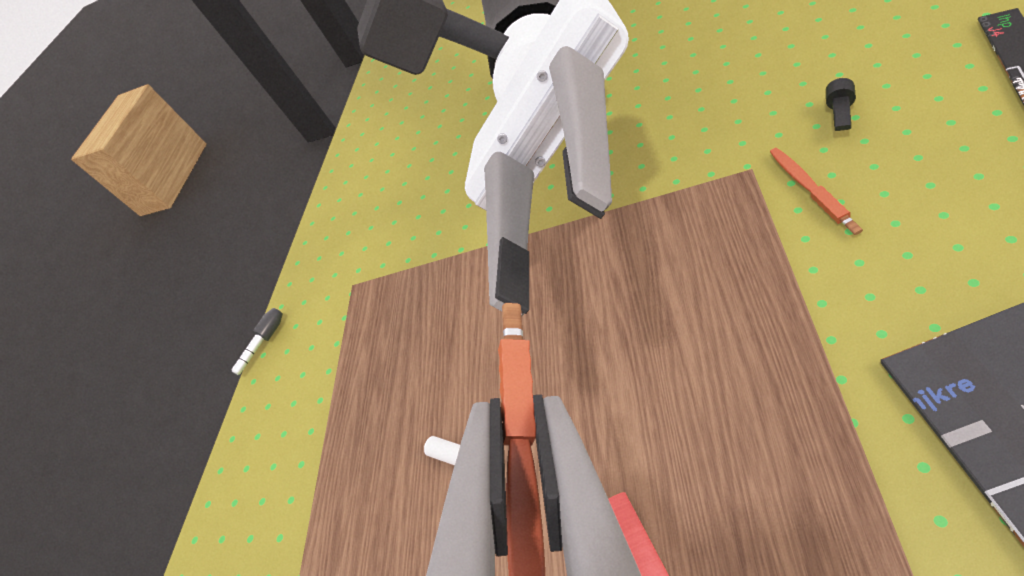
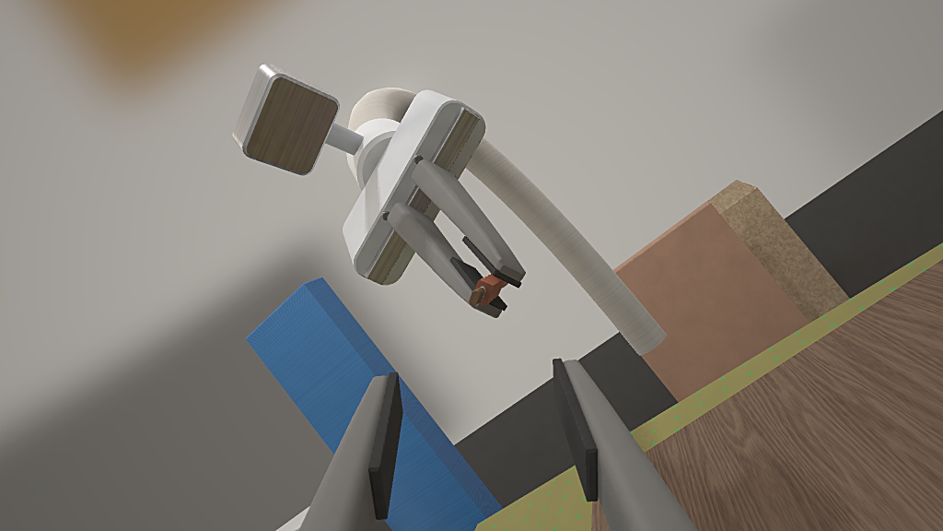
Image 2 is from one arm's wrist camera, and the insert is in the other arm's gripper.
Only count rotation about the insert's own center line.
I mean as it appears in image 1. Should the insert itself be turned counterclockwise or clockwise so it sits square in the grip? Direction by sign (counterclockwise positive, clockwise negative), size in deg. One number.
11

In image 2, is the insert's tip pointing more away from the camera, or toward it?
toward
